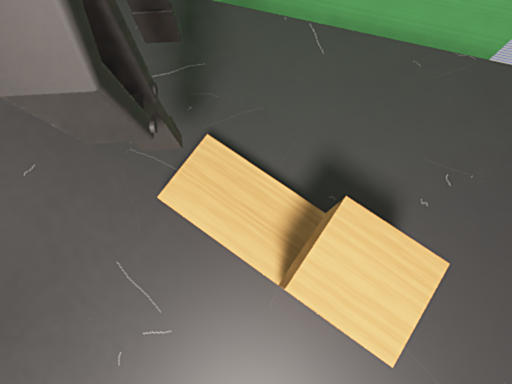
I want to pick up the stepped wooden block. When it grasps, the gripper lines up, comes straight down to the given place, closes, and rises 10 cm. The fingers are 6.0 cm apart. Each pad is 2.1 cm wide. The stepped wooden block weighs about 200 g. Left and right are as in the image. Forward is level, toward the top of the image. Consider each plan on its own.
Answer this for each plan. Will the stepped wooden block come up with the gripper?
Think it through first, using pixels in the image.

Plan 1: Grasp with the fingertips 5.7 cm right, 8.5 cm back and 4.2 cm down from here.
Open fingertips: (259, 199) and (266, 294)
Their height above the table: 2.9 cm
Way in: clear.
The fingers overlap it by 3.9 cm from their tips.
They only catch its edge, so the first finger pushes it aside.
Answer: No.

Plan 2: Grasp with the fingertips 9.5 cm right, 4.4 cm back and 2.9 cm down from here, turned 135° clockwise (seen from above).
Open fingertips: (287, 147) and (362, 208)
Their height above the table: 4.3 cm
Way in: a finger hits the stepped wooden block at (368, 211).
Answer: No.
